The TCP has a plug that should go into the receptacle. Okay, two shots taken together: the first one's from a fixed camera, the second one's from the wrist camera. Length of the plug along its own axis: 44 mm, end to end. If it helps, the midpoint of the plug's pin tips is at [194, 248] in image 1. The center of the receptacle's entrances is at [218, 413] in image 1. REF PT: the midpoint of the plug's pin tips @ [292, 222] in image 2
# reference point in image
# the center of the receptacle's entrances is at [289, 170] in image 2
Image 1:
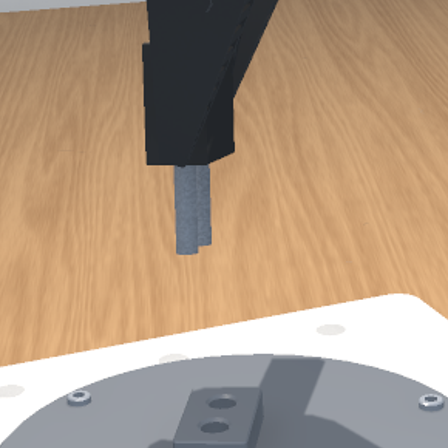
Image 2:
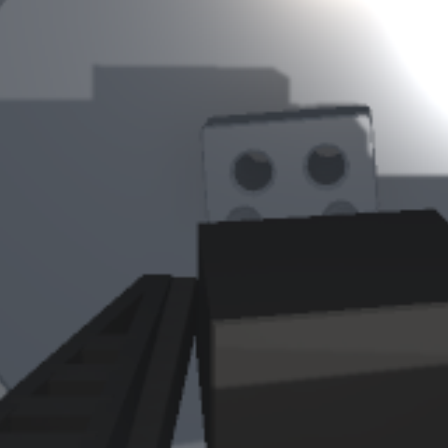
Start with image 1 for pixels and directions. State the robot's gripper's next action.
Tilt the plug's rear end 2.2° to the left and 11.0° nearer to the camera, pivoting on its leading end. Twist it 4.5° anticlockwise, as seen from its rear end. Shift the plug 2.9 mm to the right and 3.2 mm nearer to the camera. Then guide it straight in.
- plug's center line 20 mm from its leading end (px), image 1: [191, 155]
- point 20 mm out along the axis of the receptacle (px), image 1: [213, 329]
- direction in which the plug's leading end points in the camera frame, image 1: [0.04, 0.98, 0.20]
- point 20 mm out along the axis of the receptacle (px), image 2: [281, 207]
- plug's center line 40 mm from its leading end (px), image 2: [361, 370]
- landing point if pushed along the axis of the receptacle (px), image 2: [304, 147]
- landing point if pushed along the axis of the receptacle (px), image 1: [205, 407]
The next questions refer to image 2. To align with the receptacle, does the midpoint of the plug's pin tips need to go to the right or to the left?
left
